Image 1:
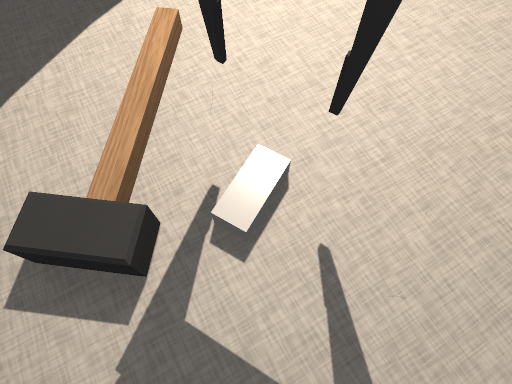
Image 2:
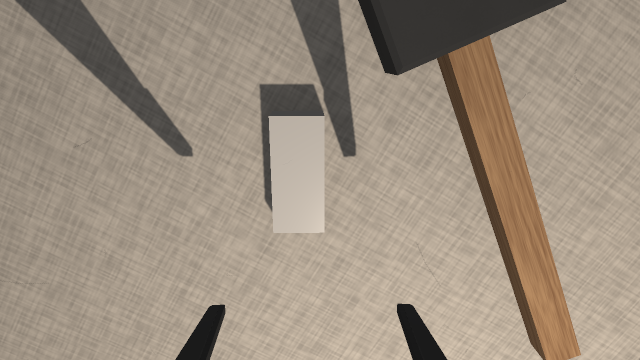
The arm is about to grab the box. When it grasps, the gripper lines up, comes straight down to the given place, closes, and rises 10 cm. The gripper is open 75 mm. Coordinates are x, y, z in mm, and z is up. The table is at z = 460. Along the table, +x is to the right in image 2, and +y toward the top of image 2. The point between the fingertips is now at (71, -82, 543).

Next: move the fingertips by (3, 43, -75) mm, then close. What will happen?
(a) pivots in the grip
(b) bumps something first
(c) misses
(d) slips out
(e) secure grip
e
